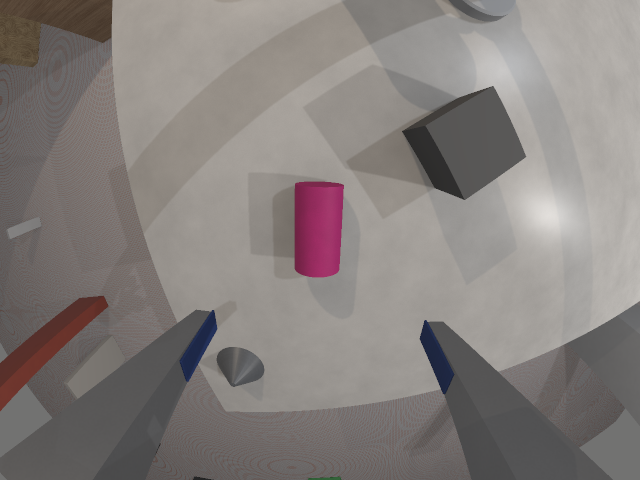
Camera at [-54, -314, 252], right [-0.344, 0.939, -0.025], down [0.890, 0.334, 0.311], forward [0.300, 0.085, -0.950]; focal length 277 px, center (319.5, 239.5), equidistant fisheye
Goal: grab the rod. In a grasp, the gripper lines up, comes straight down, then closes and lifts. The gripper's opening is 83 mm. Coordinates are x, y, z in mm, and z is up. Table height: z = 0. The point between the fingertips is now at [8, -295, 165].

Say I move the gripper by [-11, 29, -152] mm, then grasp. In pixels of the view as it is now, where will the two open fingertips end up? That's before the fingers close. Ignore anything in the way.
[312, 222] and [402, 227]

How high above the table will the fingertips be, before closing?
12 mm

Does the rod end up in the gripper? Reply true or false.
false

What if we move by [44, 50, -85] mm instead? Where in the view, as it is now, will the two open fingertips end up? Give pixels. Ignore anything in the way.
[308, 322] and [415, 324]

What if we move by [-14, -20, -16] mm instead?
[192, 257] and [386, 268]

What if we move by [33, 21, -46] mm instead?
[266, 331] and [402, 335]

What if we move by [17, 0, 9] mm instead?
[203, 360] and [407, 373]

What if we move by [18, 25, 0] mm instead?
[264, 368] and [446, 369]

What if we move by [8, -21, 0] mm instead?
[169, 315] and [366, 332]

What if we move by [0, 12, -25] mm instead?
[257, 300] and [427, 305]

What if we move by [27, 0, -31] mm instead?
[227, 326] and [380, 335]
